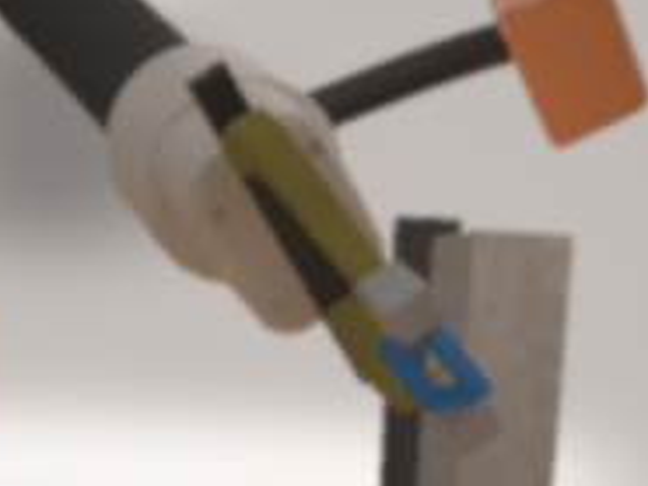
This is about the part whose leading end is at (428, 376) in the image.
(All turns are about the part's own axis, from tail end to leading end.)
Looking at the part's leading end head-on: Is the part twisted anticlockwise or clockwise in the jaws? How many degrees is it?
16° anticlockwise
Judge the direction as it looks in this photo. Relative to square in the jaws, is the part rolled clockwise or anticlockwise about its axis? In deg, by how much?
16° anticlockwise
